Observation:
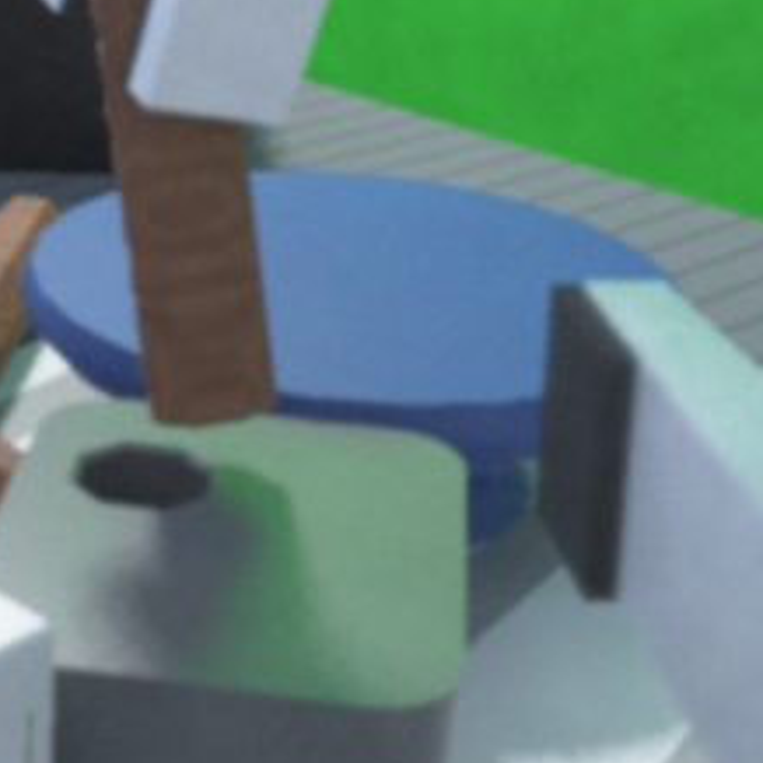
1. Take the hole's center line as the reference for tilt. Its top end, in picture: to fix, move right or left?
right

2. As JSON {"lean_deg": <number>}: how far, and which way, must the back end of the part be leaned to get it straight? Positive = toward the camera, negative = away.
{"lean_deg": 10.8}

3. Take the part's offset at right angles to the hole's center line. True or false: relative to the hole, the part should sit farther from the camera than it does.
False

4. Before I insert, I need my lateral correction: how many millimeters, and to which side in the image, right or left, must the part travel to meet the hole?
8 mm, left

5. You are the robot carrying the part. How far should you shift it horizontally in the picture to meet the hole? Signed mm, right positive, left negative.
-8 mm

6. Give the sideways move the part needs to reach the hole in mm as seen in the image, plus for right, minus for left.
-8 mm
